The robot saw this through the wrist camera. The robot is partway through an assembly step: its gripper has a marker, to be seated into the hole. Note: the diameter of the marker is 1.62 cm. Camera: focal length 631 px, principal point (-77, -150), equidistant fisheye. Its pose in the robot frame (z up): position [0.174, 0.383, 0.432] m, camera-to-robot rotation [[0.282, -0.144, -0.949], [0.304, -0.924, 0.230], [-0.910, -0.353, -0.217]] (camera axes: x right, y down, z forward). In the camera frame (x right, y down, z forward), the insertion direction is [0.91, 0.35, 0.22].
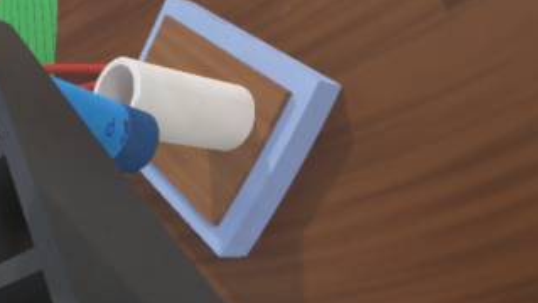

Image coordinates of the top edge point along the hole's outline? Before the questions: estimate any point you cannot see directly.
(121, 64)
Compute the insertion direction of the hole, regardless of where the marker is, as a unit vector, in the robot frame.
[0.00, 0.00, -1.00]
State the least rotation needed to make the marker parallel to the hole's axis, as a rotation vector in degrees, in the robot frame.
[6, -7, 0]
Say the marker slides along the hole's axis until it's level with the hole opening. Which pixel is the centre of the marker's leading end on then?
(143, 144)
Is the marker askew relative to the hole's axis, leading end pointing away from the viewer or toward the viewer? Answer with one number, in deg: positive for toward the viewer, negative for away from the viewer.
-7
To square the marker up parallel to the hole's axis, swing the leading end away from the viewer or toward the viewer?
toward
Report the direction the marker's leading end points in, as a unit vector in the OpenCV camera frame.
[0.83, 0.47, 0.30]
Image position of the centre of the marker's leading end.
(136, 143)
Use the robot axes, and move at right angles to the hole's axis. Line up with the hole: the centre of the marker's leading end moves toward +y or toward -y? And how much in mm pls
9.6 mm +y
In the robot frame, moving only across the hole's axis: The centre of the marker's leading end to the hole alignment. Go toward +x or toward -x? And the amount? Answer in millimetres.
18.7 mm -x
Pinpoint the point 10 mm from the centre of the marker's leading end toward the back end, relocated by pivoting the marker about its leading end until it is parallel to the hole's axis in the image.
(104, 137)
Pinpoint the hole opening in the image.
(114, 94)
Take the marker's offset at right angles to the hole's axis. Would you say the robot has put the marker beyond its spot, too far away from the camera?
No
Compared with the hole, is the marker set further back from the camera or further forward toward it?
Further forward
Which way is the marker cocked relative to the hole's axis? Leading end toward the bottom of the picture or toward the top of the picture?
down
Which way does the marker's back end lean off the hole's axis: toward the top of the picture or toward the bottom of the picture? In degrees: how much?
6° up
